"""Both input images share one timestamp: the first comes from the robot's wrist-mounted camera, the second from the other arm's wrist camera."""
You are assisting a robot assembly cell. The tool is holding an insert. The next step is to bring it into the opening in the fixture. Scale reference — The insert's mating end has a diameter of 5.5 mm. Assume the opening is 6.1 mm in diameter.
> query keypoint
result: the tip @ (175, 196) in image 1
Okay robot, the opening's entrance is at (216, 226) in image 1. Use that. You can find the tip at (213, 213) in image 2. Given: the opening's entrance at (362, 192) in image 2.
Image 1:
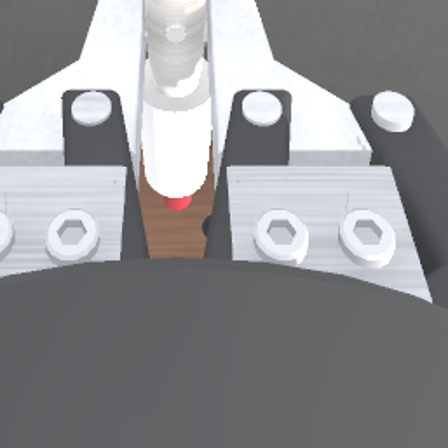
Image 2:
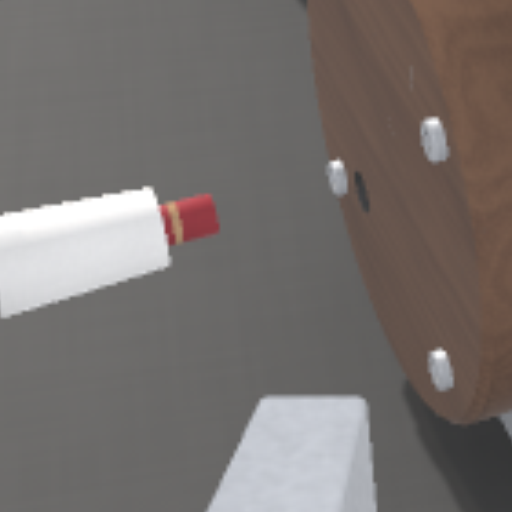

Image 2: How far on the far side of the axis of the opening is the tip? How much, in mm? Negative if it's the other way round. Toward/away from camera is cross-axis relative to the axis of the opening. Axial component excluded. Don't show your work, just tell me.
-12.7

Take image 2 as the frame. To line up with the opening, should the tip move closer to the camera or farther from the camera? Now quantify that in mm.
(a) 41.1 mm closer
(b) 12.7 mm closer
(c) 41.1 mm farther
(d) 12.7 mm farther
d

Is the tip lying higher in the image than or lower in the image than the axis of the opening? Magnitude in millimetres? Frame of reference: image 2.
higher, 2.1 mm

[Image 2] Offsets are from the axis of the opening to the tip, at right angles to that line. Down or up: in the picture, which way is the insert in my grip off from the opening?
up

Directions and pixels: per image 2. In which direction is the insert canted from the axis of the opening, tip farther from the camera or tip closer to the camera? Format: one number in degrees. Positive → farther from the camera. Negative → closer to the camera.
0

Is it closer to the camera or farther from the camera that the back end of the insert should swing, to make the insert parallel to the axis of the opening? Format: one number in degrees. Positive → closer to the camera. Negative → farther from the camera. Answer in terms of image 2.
0

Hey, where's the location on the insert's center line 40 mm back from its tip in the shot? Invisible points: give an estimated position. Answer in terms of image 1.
(175, 25)

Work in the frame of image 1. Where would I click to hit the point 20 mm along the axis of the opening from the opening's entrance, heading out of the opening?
(220, 161)

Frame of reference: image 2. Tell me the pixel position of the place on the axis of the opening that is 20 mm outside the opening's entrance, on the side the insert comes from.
(224, 226)

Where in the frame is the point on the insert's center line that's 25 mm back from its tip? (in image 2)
(20, 261)

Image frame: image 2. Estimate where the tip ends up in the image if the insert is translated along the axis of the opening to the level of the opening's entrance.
(378, 173)

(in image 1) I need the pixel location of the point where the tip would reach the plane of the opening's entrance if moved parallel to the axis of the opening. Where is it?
(175, 273)
